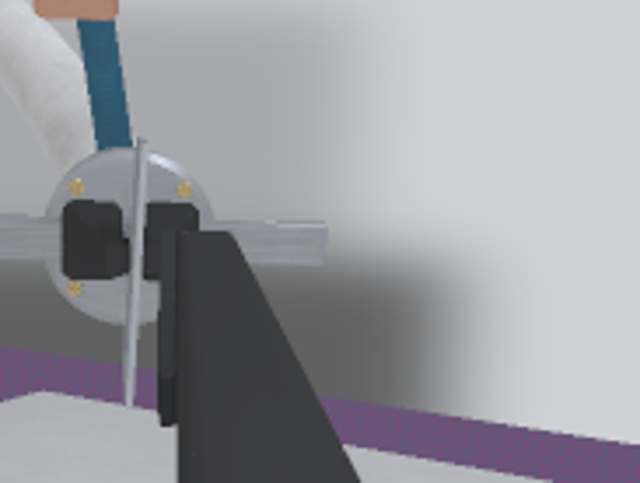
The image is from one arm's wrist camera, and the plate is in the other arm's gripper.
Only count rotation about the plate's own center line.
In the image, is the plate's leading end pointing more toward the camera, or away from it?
Toward
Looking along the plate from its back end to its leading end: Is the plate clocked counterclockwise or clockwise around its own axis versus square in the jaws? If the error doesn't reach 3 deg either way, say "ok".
ok
